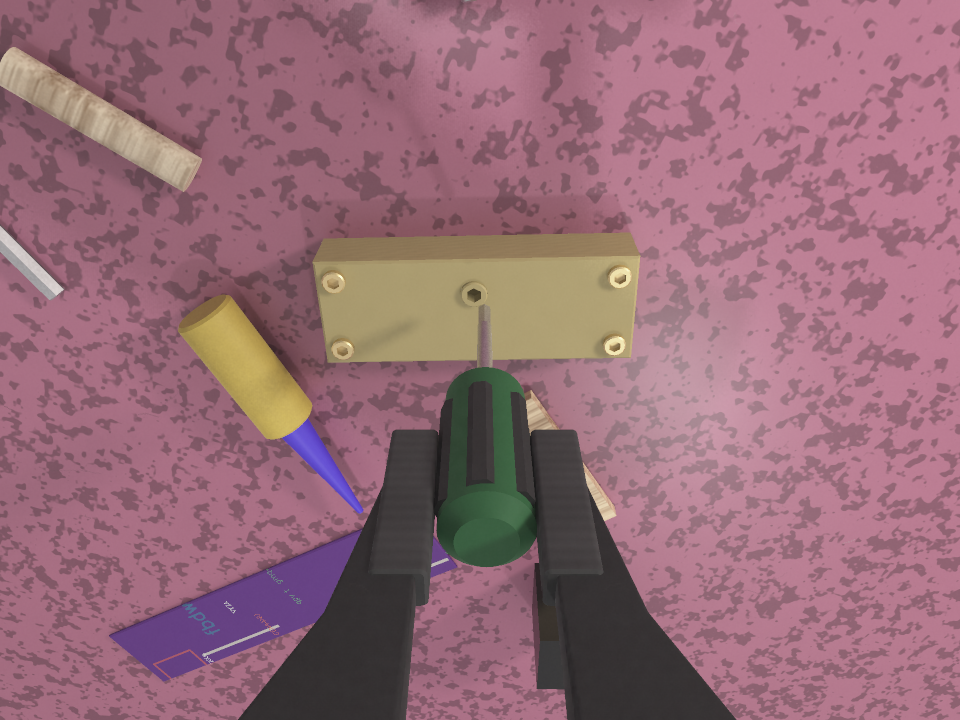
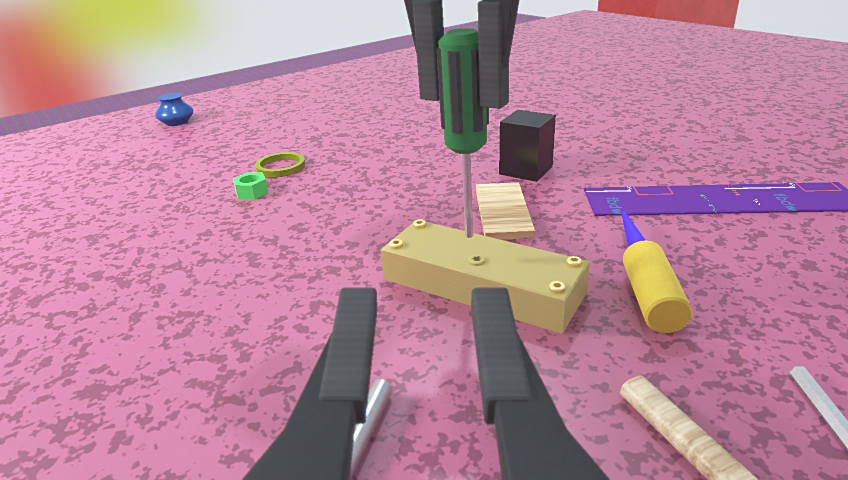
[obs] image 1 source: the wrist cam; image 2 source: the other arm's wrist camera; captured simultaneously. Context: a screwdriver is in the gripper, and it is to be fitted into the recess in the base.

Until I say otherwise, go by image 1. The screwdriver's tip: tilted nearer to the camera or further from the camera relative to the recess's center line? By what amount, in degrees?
further, 1.3 degrees

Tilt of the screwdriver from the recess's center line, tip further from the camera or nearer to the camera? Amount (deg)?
further, 1.3 degrees

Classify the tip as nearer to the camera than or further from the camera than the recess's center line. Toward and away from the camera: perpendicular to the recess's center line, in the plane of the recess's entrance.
nearer

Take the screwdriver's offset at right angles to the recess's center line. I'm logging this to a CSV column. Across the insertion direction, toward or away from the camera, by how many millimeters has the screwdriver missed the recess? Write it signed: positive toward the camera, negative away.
1.7
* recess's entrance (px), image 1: [473, 295]
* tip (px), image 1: [484, 309]
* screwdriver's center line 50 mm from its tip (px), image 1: [485, 416]
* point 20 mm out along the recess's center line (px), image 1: [472, 330]
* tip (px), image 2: [469, 236]
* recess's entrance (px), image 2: [477, 258]
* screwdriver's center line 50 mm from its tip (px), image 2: [465, 128]
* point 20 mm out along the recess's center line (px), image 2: [476, 219]
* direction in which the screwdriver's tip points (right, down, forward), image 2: [0.07, 0.86, 0.51]
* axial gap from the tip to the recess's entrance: 11.7 mm
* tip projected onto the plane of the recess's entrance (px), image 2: [469, 258]
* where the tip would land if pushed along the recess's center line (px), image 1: [484, 290]

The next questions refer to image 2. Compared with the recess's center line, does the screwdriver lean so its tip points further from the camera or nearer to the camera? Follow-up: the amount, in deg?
further, 0.9 degrees

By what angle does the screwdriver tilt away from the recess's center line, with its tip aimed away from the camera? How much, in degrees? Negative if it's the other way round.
0.9

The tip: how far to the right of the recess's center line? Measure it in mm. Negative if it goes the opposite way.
-3.4

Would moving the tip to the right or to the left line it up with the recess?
right
